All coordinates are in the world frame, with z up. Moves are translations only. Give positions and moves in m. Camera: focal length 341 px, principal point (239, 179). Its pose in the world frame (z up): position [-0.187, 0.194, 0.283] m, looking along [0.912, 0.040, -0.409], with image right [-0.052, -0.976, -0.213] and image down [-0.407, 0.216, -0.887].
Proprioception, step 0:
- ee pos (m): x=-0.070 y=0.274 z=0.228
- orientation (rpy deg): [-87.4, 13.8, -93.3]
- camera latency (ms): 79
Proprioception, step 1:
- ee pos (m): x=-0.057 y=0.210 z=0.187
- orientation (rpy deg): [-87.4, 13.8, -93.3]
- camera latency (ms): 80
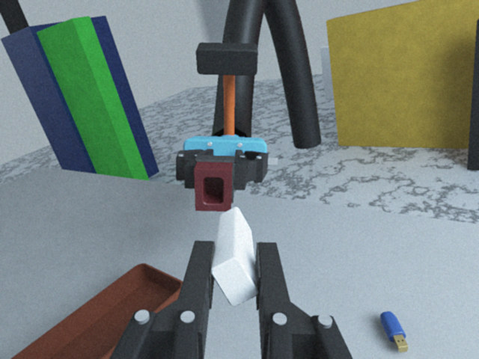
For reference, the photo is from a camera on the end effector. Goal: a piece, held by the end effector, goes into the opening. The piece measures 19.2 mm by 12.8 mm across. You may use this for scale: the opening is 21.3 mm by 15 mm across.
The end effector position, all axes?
x=-0.057 y=0.210 z=0.187

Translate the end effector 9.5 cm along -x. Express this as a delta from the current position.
x=-0.095 y=0.000 z=0.000

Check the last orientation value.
[-87.4, 13.8, -93.3]

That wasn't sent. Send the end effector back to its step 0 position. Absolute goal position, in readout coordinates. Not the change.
x=-0.070 y=0.274 z=0.228
